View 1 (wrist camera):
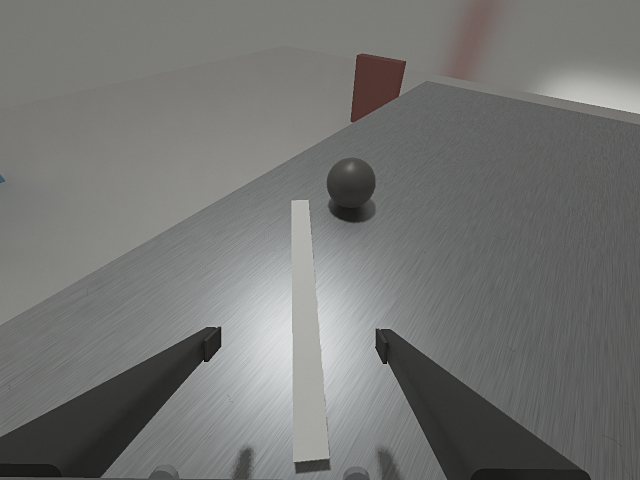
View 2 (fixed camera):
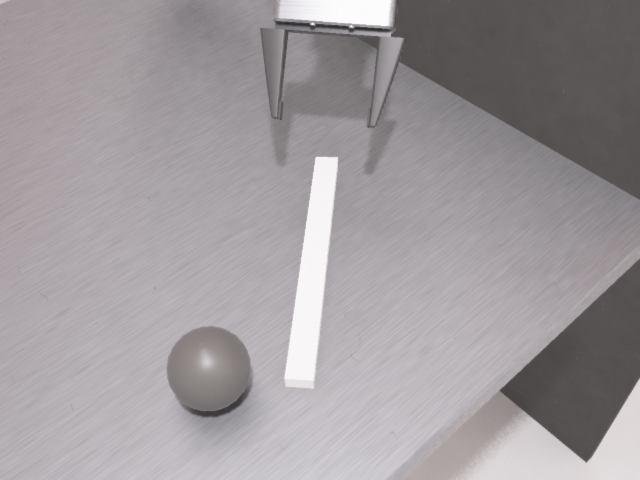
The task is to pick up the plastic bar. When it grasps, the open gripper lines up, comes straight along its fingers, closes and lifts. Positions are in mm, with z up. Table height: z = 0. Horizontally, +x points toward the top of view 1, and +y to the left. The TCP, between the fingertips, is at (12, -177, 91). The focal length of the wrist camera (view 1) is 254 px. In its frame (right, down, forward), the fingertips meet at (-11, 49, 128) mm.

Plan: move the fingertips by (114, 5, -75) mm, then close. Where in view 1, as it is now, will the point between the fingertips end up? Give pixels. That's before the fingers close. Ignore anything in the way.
(304, 256)

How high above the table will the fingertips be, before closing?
16 mm

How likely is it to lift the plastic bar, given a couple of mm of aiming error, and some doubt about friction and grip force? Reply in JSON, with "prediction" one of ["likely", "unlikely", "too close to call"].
{"prediction": "too close to call"}
